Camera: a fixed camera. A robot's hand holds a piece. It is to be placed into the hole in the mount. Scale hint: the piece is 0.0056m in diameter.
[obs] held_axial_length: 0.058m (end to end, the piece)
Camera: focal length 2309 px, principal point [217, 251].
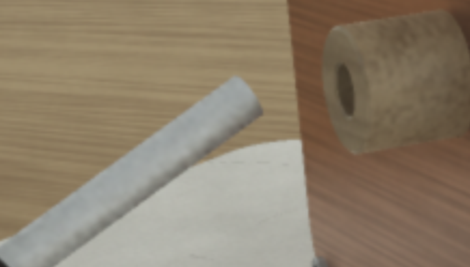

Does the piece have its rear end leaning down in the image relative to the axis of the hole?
Yes
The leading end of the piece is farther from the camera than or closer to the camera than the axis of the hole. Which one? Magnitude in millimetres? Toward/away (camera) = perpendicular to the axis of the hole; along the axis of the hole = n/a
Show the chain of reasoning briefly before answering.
Tip at [248, 95], hole at [344, 90]
Gap along the axis ≈ 8.7 mm
Pushed straight in, it lands at [318, 84]
Its miss has a component of 24.5 px farther from the camera
Scale that way ≈ 2.81 px/mm
Offset = 24.5 / 2.81 = 8.7 mm
=> Farther, 8.7 mm
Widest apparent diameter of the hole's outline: 53 px
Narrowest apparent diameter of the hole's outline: 18 px
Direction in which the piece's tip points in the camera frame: [0.79, -0.59, 0.17]
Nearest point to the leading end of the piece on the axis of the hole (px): [272, 102]
